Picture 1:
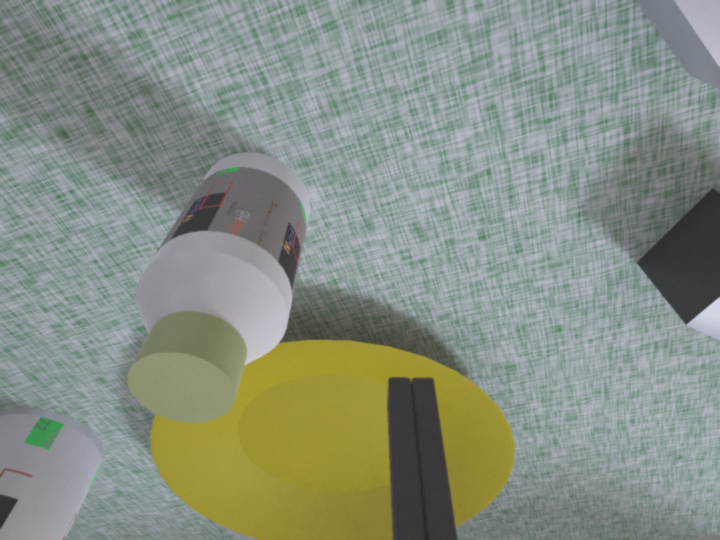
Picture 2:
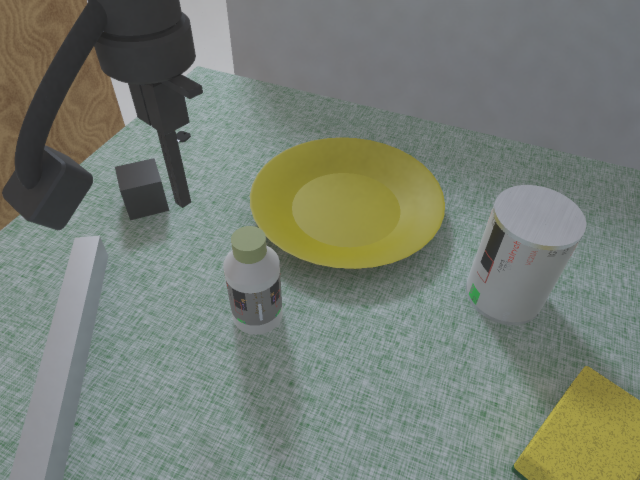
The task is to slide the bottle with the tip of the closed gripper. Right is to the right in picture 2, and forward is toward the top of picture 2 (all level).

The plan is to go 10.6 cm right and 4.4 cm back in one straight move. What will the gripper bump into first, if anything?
Nothing
